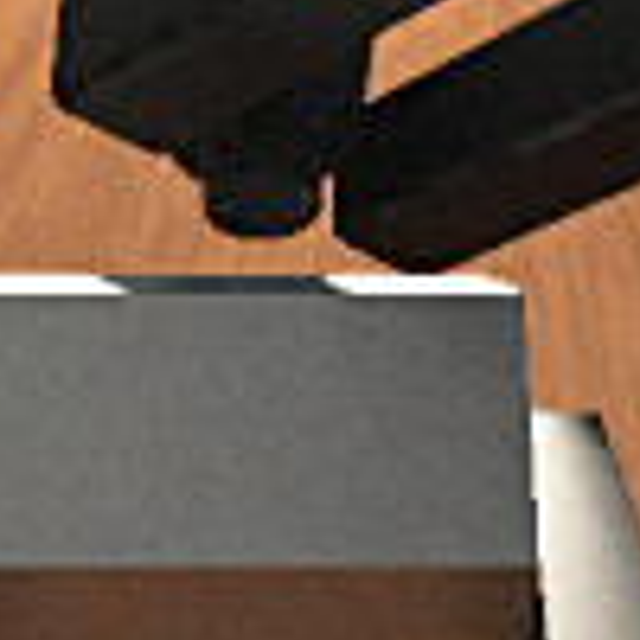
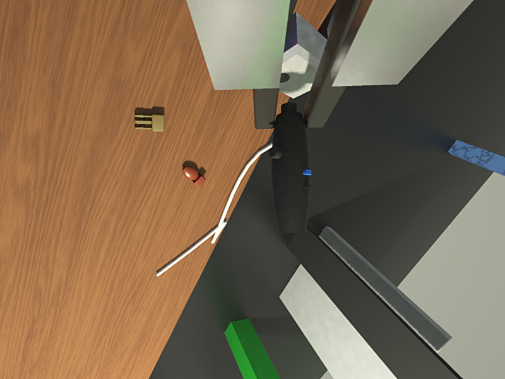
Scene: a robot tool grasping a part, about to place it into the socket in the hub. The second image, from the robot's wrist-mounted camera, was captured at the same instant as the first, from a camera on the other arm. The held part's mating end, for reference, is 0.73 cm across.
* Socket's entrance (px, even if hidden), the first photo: (331, 399)
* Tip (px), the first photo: (263, 209)
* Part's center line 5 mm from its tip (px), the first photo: (261, 141)
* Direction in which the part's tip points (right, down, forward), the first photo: [0.04, 0.76, -0.65]
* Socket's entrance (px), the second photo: (281, 78)
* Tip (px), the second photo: (289, 105)
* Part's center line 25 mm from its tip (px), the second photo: (290, 160)
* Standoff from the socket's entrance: 12.0 mm
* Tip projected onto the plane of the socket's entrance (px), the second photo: (288, 81)
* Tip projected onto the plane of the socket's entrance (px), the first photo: (258, 396)

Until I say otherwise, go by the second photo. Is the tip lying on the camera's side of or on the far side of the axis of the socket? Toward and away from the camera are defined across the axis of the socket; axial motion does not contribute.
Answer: Far side

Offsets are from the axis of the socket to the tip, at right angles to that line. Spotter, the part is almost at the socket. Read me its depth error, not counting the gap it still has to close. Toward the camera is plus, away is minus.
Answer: -2.9 mm

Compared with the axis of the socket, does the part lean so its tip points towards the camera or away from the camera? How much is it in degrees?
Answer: 4 deg towards

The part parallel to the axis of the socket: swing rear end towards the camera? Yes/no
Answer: Yes

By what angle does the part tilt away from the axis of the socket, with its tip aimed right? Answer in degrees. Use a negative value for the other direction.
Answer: 1

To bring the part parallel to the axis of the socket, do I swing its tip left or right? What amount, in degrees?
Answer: 1 deg left

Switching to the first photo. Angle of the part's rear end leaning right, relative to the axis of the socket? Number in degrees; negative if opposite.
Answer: -2

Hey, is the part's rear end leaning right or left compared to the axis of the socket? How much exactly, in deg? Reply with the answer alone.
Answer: 2 deg left
